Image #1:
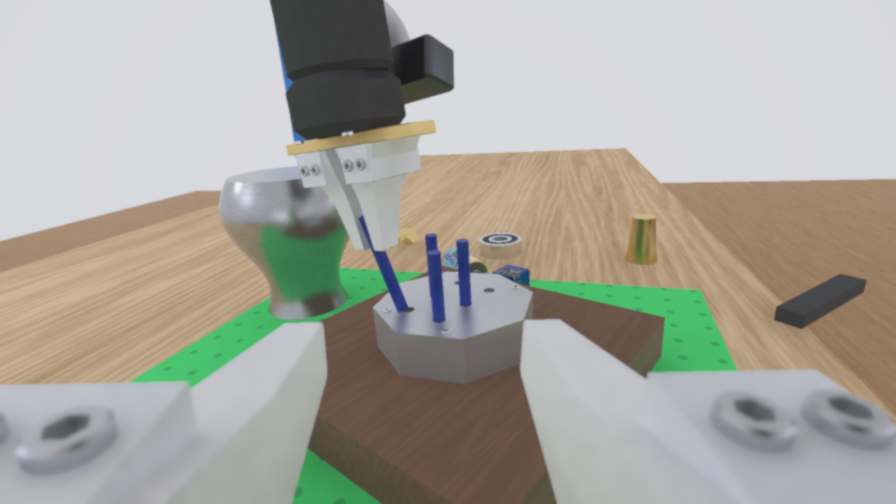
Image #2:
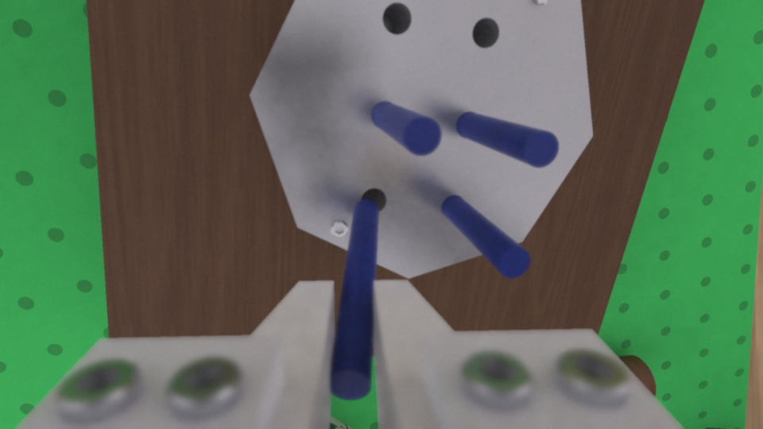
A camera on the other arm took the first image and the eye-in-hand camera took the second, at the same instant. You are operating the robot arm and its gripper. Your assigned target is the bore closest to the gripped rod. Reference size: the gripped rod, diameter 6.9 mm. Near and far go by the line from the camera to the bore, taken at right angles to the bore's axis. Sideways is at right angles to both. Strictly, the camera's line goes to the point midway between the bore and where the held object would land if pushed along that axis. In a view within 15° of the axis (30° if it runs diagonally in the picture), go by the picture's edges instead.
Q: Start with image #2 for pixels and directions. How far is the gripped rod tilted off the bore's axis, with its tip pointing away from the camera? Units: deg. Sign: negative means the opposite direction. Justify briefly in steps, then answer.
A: Tip at (366, 210)
50 mm back along its center line: (352, 350)
If it were straight, that would be at (407, 303)
The difference has a component of 23.5 px further from the camera
At about 5.11 px/mm, that's 23.5 / 5.11 = 4.6 mm
Its back end leans asin(4.6 / 50) = 5° that way, so its tip points nearer to the camera
=> -5

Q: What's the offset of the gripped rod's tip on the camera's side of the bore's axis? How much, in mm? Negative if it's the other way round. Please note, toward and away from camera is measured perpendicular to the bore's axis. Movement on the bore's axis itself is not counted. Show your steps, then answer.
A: Image #2: tip at (366, 210), bore at (373, 200)
Image #1: tip at (402, 308), bore at (408, 309)
Let g be the gap along the axis, d the offset away from image #2's camera, and s the offset to the right in image #2
s ≈ -3.0 mm
In image #2 it looks 1.5 mm out along the axis: 0.32 g + 0.95 d + 0.04 s = 1.5
In image #1 it looks 0.7 mm out along the axis: 0.91 g - 0.41 d - 0.11 s = 0.7
Solving: g = 1.0 mm, d = 1.4 mm
=> -1.4

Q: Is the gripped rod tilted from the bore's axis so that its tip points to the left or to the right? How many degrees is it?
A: right, 14°
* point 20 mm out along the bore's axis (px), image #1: (405, 276)
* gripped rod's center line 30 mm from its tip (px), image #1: (383, 262)
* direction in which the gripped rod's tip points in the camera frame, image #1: [0.31, 0.88, 0.35]
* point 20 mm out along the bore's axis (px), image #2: (386, 225)
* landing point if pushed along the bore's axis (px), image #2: (366, 209)
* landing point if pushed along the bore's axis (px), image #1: (402, 310)

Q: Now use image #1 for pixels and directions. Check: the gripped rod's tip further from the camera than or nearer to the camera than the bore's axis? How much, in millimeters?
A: nearer, 0.4 mm

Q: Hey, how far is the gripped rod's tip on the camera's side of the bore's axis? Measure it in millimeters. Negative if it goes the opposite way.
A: 0.4
